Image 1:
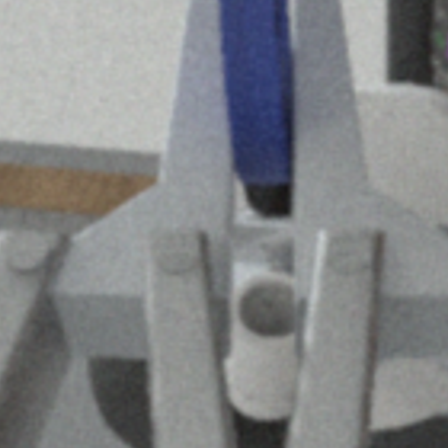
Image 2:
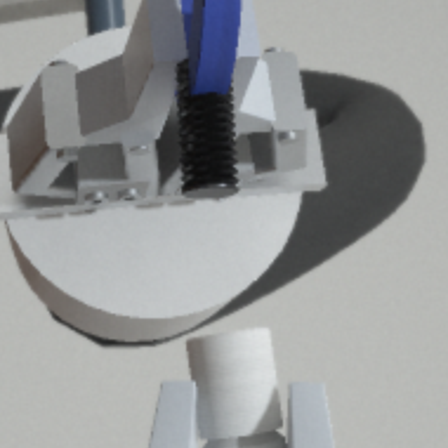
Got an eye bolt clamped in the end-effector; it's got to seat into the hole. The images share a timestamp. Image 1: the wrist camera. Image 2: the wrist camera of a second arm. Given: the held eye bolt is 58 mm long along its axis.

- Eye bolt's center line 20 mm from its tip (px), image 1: (269, 99)
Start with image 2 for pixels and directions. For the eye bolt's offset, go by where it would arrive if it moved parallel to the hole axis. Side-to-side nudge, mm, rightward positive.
-1 mm
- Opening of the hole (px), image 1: (271, 309)
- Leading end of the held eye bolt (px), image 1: (278, 192)
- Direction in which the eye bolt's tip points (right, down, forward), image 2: [0.06, 1.00, 0.00]
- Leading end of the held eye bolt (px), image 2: (210, 193)
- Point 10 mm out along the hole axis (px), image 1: (273, 274)
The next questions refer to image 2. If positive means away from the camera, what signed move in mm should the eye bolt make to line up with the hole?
+5 mm
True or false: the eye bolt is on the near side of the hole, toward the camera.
True
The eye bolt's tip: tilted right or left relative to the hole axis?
Left
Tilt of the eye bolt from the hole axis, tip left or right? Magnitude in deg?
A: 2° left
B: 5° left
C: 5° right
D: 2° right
B
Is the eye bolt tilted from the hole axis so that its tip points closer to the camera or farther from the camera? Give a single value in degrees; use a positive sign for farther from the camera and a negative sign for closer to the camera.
-1
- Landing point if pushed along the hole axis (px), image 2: (230, 331)
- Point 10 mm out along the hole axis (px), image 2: (218, 275)
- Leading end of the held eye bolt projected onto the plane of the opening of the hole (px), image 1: (274, 280)
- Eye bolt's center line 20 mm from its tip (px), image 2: (204, 80)
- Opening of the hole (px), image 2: (226, 333)
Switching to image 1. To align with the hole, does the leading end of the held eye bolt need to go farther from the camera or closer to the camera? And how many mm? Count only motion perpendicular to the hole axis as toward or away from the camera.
5 mm closer
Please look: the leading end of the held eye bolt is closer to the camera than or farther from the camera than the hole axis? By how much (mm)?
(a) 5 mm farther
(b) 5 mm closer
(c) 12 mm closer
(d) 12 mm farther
a
